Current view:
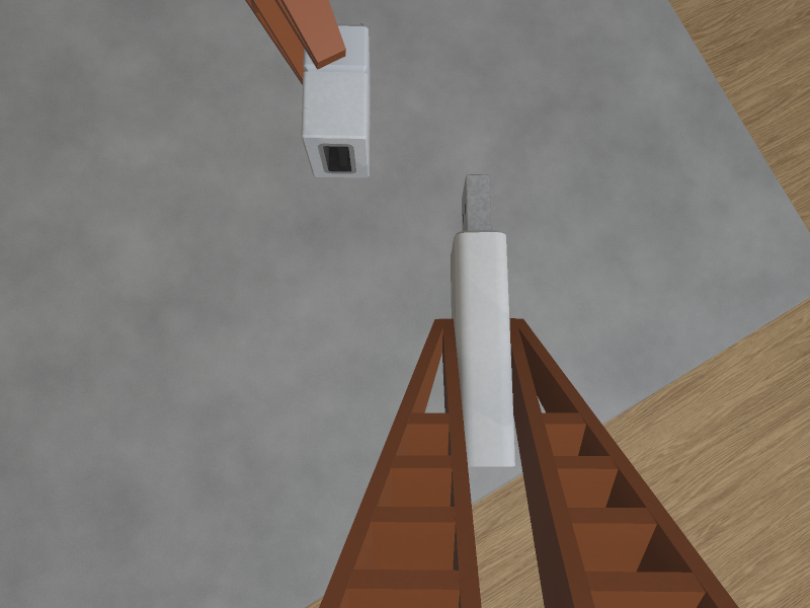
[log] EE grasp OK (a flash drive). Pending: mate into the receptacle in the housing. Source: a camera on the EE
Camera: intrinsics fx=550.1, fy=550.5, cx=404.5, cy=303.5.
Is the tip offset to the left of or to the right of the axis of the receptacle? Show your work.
Tip at (474,186), receptacle at (338,159)
Gap along the axis ≈ 5.8 mm
Pushed straight in, it lands at (474,159)
Its miss has a component of 136.1 px to the right
Scale that way ≈ 4.96 px/mm
Offset = 136.1 / 4.96 = 27.4 mm
So: right
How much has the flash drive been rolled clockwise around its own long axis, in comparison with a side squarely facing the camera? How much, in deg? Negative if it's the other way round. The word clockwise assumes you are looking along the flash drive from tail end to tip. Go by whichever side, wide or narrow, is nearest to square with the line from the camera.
6
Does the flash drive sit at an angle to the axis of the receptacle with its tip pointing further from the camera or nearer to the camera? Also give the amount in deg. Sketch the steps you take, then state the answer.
If it were straight, the flash drive would be seen about 69° from end-on
It's seen about 67° from end-on
Its tail end leans 69 - 67 = 2° nearer to the camera, so its tip points further from the camera
So: further, 2 degrees
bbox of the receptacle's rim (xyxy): [322, 145, 351, 171]
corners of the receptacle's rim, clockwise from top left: (322,145), (348,146), (351,171), (328,171)
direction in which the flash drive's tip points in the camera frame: [0.00, -0.98, 0.20]
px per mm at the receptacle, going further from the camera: 2.1
